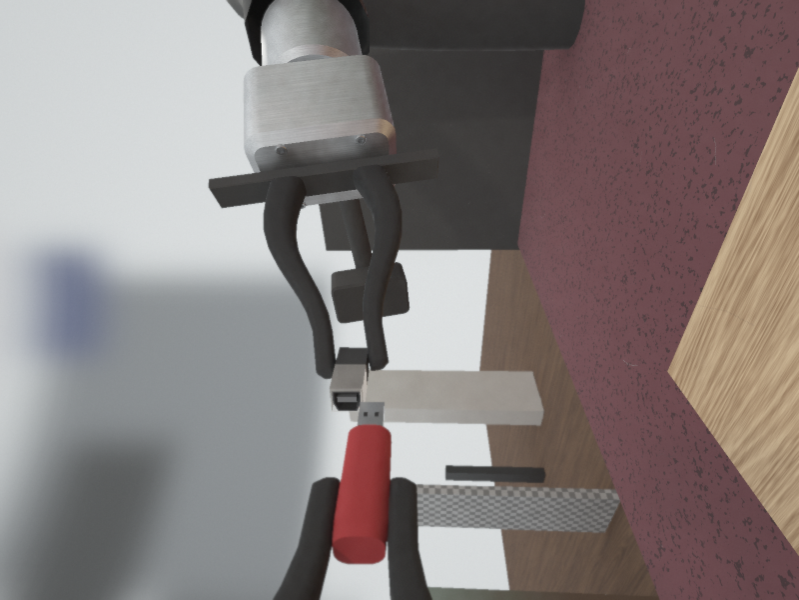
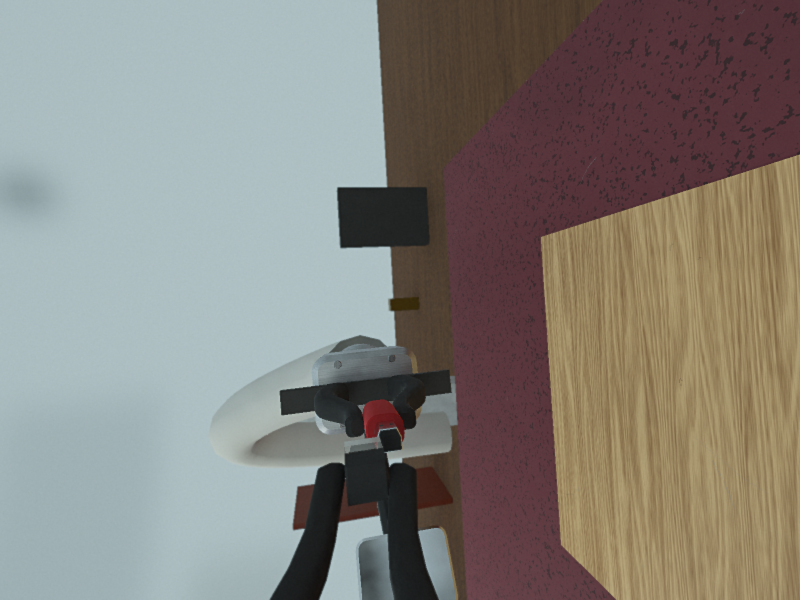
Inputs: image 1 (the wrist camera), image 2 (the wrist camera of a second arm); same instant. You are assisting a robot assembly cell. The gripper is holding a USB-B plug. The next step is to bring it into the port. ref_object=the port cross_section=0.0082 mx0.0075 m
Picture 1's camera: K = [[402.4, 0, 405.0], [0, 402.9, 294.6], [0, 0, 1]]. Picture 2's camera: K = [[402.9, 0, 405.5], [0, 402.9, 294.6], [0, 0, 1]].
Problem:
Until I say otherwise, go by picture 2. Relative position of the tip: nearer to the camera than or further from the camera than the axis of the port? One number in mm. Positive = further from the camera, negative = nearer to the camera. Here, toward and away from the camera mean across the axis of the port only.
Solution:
-1.7
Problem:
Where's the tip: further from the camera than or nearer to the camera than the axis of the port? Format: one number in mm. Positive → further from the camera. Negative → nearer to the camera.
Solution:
-1.7
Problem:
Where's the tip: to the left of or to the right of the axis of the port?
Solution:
right
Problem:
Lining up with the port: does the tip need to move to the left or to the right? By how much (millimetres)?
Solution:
left, 9.0 mm
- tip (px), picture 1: [372, 409]
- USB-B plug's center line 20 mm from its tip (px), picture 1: [367, 459]
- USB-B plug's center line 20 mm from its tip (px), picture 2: [383, 426]
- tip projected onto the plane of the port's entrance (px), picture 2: [389, 440]
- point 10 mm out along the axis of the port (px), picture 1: [342, 423]
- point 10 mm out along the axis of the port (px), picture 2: [362, 446]
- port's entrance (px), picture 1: [346, 401]
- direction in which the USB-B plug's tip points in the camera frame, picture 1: [0.00, -0.47, 0.88]
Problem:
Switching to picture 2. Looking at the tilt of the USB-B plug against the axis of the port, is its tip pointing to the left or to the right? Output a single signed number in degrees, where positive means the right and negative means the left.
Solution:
0.0
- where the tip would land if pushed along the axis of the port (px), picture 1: [372, 408]
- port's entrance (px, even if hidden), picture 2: [363, 455]
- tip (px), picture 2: [389, 440]
